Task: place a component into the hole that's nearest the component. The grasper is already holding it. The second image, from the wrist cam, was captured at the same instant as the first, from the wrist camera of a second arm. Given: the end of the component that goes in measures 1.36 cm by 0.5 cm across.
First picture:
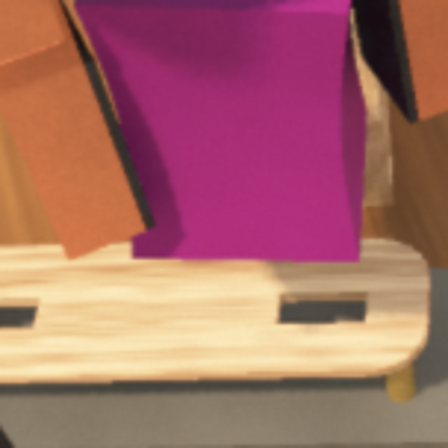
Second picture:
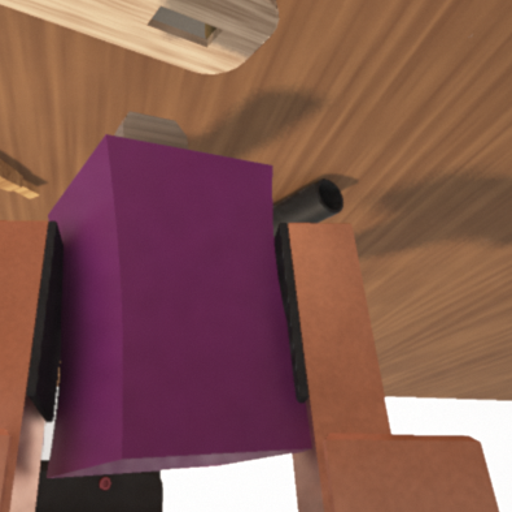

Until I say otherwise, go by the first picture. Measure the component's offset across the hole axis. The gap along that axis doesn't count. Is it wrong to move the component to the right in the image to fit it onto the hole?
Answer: No
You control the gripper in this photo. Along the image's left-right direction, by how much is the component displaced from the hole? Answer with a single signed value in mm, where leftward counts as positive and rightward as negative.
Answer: +6.7 mm
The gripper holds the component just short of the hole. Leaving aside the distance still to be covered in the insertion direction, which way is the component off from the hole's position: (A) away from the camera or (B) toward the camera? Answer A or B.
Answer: B
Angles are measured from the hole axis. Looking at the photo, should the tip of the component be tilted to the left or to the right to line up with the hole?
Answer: To the right.
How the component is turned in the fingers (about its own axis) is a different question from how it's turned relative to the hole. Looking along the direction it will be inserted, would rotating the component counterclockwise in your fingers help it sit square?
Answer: Yes
